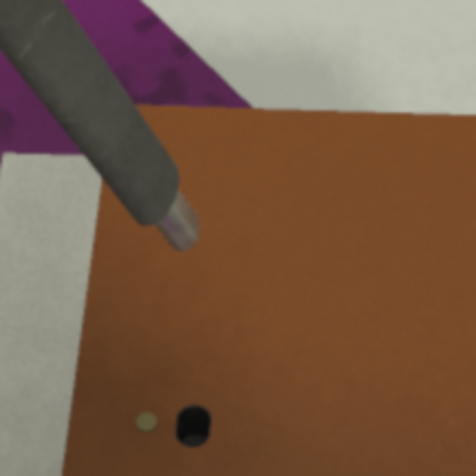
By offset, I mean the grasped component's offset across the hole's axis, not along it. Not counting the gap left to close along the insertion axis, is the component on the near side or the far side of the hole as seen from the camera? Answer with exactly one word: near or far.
far
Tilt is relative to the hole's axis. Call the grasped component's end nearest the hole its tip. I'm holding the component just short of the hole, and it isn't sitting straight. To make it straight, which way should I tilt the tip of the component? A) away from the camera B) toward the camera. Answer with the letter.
A
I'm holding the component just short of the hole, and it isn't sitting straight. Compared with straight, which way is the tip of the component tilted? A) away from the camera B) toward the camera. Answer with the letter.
B
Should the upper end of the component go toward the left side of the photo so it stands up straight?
No
